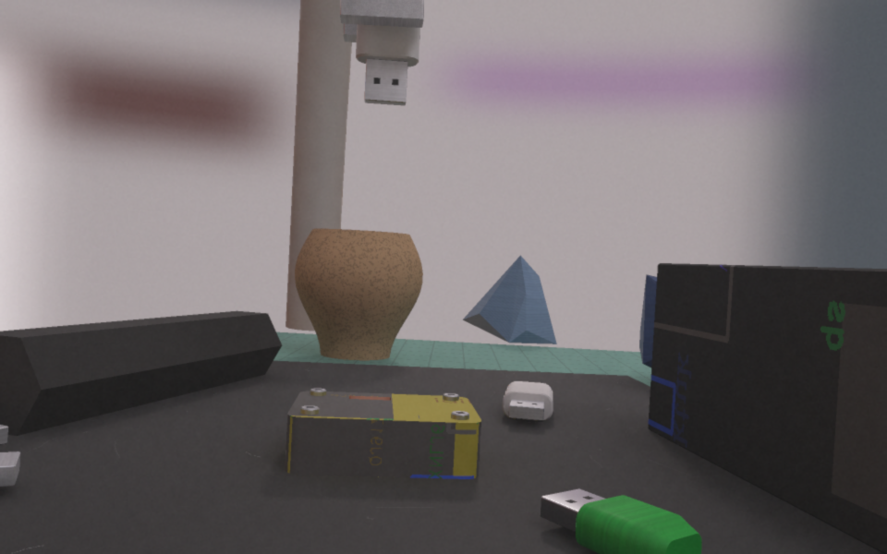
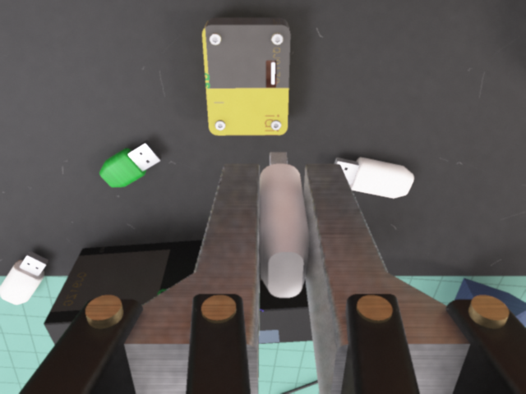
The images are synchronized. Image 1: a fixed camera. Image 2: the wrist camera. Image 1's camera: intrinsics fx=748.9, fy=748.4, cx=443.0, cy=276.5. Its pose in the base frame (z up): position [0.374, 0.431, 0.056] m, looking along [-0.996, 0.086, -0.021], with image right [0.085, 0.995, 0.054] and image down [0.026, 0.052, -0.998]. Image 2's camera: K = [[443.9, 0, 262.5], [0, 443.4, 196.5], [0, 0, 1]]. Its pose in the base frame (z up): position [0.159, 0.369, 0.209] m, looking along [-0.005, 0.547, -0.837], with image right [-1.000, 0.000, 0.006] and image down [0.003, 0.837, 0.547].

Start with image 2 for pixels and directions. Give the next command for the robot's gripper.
It's lined up and straight, so guide it straight in.
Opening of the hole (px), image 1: (370, 398)
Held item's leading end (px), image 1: (385, 103)
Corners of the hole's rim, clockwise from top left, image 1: (349, 395), (390, 397), (391, 400), (348, 398)
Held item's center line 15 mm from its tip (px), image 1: (387, 51)
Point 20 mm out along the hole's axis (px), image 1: (373, 330)
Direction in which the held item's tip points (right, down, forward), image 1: [-0.05, 1.00, 0.02]
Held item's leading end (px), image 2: (277, 170)
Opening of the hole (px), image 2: (271, 74)
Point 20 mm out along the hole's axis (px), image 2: (272, 89)
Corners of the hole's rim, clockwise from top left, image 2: (265, 60), (276, 60), (276, 87), (265, 87)
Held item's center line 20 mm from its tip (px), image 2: (280, 211)
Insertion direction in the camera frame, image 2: [-0.01, -0.55, 0.84]
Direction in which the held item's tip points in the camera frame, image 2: [-0.01, -0.55, 0.84]
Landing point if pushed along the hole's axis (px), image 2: (271, 74)
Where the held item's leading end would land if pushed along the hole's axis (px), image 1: (369, 398)
